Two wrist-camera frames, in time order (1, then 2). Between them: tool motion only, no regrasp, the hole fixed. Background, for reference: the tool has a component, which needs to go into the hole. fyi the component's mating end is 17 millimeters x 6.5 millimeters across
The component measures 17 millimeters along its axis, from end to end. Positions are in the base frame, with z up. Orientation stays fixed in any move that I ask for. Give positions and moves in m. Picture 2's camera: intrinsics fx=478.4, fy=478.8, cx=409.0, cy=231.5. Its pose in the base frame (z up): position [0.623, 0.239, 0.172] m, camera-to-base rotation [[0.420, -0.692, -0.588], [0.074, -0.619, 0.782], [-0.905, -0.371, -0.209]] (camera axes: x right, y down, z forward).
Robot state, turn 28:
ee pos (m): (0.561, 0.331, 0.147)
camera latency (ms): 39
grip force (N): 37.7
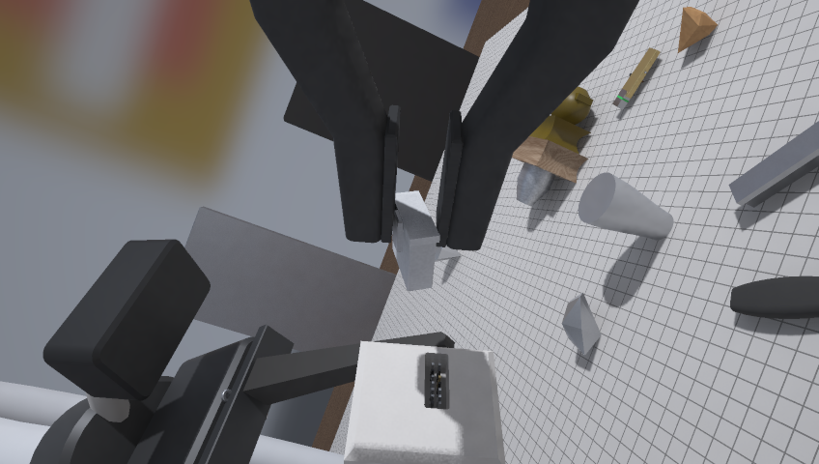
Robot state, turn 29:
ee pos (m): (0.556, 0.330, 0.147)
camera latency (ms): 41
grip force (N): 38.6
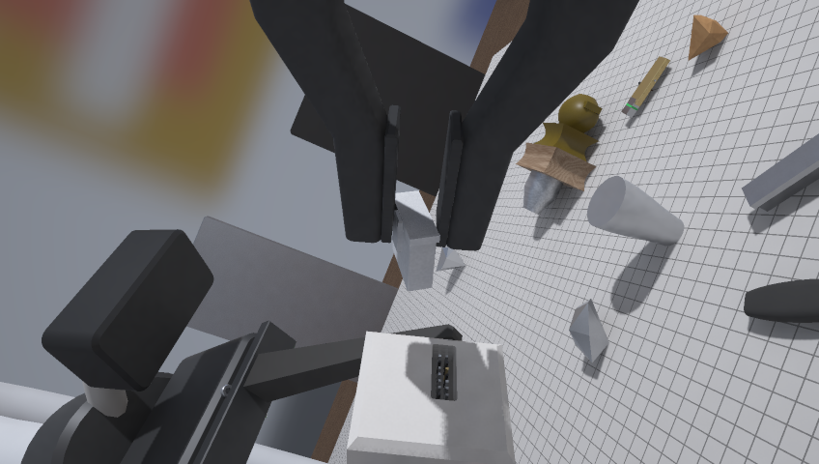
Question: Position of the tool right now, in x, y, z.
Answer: (0.556, 0.330, 0.147)
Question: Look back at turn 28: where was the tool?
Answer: (0.561, 0.331, 0.147)
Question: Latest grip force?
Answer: 38.6 N
